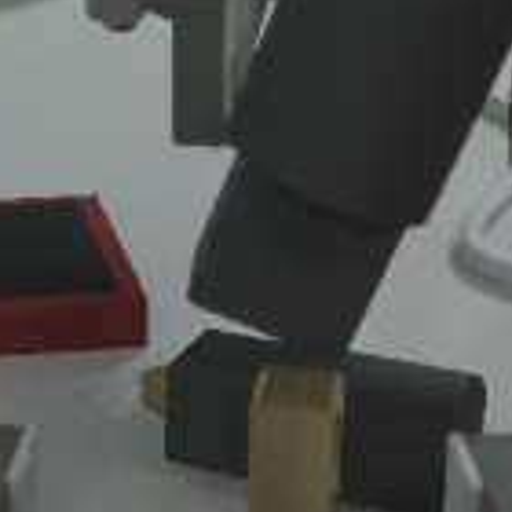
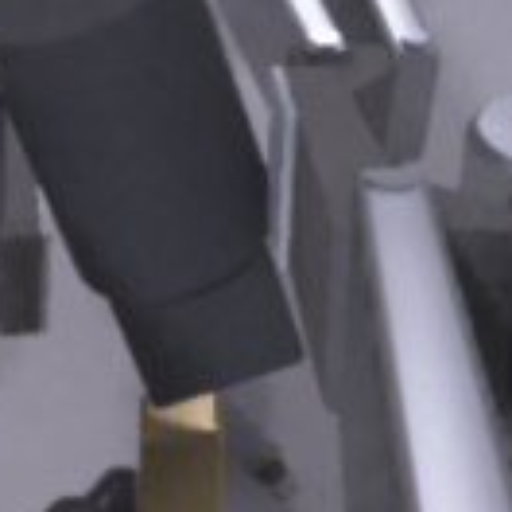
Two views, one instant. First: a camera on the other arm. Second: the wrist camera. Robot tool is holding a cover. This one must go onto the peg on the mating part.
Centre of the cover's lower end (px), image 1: (265, 306)
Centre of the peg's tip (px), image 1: (299, 381)
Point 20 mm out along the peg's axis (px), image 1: (308, 219)
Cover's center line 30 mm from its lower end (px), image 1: (374, 64)
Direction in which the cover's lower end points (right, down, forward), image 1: [-0.37, 0.82, 0.43]
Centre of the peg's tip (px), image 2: (181, 411)
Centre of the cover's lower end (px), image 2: (219, 342)
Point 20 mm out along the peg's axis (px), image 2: (186, 268)
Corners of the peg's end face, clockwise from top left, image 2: (146, 391), (214, 393), (217, 431), (147, 430)
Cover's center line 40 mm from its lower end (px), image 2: (109, 62)
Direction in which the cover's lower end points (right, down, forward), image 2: [0.35, 0.82, 0.45]
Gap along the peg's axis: 9.5 mm
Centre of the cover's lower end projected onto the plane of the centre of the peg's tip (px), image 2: (216, 408)
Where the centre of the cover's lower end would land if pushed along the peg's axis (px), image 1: (262, 381)

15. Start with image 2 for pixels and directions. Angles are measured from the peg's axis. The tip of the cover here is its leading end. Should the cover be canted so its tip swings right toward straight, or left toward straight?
Left

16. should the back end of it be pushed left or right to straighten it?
right

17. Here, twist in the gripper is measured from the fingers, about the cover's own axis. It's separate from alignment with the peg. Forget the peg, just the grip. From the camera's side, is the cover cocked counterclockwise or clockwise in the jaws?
counterclockwise

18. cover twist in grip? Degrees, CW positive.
-6°

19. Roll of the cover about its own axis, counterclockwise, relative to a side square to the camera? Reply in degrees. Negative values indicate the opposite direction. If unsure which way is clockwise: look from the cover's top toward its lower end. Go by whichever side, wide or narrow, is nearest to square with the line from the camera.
-5

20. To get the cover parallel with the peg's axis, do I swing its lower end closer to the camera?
Yes

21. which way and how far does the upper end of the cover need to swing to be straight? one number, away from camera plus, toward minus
+6°

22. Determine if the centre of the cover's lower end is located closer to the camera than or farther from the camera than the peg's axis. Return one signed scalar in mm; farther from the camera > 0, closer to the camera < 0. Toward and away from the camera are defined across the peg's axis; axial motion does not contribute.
1.0

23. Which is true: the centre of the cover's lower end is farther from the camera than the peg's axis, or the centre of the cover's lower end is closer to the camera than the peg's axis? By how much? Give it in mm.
Farther, 1.0 mm
